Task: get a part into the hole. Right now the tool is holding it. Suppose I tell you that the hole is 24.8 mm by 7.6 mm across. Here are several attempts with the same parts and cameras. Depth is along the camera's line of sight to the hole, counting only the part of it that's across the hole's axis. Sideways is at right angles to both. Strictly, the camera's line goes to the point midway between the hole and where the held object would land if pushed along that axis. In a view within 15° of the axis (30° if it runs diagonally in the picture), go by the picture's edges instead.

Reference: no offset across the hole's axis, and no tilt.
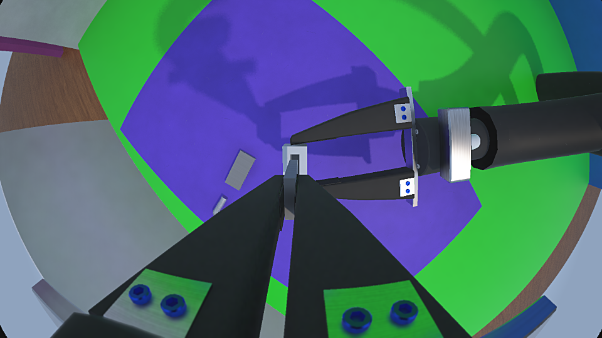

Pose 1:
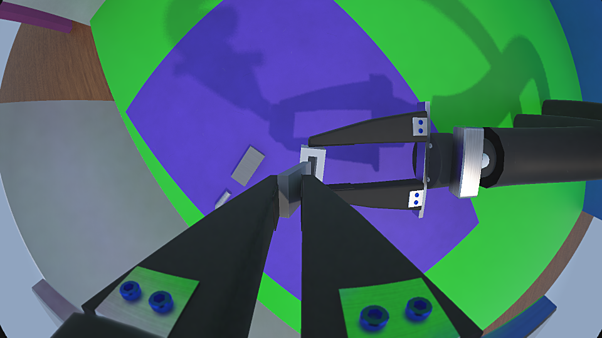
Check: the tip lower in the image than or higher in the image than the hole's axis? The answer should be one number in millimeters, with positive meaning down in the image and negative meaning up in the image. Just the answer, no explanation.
-0.4

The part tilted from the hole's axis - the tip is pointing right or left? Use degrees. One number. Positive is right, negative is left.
15

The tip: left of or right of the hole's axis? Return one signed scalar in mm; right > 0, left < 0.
-4.0

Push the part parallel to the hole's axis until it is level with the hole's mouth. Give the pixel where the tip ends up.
(306, 170)

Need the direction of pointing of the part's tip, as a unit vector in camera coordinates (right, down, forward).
[0.26, -0.15, 0.95]

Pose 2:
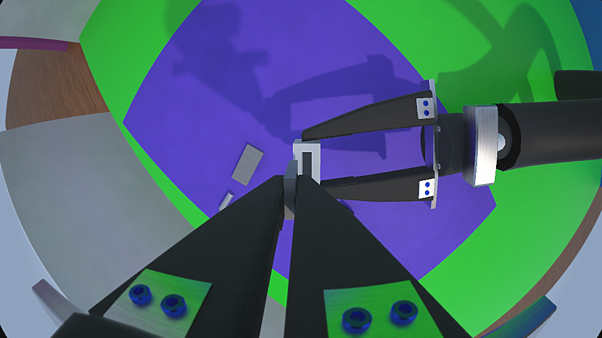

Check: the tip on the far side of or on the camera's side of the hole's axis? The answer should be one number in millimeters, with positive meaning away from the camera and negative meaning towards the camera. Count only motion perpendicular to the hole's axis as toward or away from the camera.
5.7

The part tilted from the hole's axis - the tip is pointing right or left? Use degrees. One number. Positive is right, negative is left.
-2

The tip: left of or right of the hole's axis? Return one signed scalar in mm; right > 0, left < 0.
-8.5

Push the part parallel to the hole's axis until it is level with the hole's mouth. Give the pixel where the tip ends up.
(294, 172)

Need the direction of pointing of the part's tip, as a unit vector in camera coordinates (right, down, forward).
[0.00, -0.20, 0.98]

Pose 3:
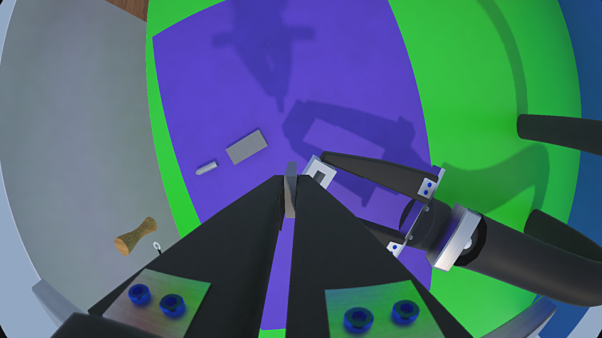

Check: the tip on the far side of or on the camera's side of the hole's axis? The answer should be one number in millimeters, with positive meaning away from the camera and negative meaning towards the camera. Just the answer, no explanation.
-10.1

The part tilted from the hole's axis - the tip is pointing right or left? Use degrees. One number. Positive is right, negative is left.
-1

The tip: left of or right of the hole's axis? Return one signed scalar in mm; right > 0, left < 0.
-16.1

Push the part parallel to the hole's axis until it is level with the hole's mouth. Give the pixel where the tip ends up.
(293, 173)

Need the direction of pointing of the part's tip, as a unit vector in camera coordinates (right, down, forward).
[-0.02, -0.16, 0.99]

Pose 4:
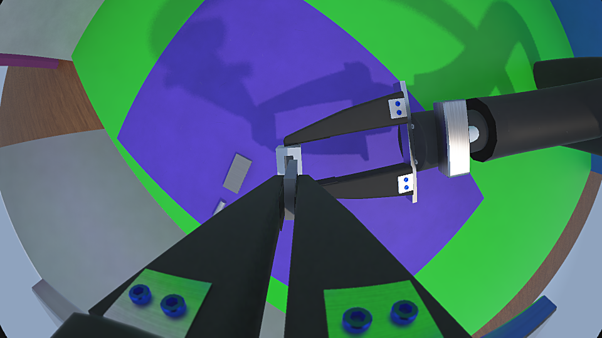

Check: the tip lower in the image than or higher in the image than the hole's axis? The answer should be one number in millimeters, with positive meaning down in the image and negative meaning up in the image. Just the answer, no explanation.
-1.1

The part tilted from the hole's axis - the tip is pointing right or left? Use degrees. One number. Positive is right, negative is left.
0

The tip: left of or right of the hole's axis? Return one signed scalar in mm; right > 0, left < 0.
4.2

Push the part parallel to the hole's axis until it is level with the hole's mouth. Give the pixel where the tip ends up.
(294, 169)

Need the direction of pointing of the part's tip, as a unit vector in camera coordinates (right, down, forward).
[0.00, -0.21, 0.98]

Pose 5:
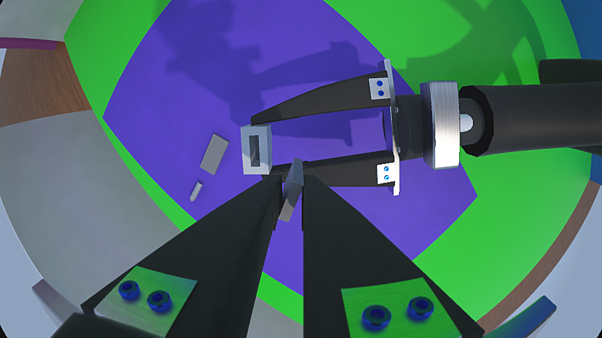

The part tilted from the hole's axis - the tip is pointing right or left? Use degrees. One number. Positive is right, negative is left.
-1

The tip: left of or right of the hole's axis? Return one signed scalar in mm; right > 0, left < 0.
33.3

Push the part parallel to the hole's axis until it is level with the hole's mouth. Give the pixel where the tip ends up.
(293, 169)

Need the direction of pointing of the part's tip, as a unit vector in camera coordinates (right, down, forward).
[-0.01, -0.27, 0.96]
